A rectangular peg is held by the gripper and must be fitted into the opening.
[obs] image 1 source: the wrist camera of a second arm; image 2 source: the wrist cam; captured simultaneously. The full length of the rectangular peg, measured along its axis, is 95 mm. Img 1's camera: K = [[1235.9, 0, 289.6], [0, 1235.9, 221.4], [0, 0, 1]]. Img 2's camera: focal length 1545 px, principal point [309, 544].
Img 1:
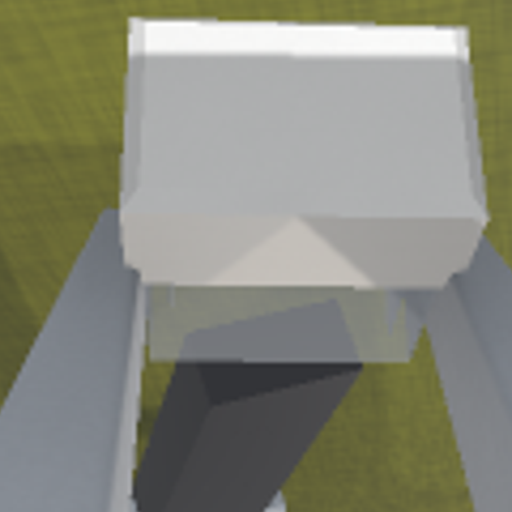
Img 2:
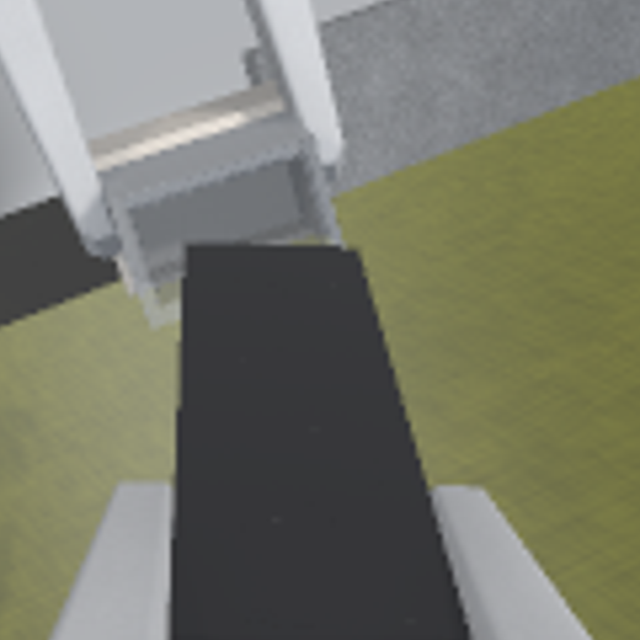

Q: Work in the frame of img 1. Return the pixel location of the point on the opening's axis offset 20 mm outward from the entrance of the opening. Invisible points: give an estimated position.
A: [269, 356]
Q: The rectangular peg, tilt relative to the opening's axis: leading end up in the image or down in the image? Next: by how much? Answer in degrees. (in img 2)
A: 2° up
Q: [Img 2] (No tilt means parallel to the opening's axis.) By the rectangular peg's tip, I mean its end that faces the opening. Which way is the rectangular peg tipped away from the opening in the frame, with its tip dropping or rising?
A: rising
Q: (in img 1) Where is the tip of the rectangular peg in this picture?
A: [276, 350]
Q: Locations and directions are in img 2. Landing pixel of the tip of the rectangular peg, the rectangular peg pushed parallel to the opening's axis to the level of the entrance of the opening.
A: [241, 242]
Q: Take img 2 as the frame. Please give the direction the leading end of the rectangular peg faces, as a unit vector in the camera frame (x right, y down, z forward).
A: [-0.06, -0.47, 0.88]
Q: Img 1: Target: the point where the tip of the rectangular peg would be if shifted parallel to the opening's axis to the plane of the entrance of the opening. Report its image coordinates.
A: [287, 276]
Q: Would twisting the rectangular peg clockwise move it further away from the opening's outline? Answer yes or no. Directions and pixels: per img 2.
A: Yes
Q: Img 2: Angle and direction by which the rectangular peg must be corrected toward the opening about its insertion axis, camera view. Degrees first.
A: 18° counterclockwise
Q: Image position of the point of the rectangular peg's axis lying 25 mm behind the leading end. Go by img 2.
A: [278, 357]
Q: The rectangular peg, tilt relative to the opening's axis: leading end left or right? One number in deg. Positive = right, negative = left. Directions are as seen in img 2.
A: 8
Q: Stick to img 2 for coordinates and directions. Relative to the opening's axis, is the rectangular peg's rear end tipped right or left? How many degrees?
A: 8° left
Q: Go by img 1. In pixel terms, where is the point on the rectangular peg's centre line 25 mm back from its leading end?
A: [242, 416]
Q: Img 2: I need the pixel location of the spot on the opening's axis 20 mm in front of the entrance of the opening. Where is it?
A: [255, 272]
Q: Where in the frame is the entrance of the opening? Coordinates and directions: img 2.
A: [231, 233]
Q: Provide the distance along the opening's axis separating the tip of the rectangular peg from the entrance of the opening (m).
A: 0.0220
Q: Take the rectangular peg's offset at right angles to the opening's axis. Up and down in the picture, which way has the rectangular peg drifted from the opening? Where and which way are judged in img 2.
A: Down
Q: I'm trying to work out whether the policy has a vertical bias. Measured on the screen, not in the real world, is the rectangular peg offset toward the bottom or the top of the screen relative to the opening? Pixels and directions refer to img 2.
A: Bottom
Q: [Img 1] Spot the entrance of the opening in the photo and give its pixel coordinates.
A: [278, 288]
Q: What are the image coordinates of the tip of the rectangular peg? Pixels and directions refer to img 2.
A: [269, 286]
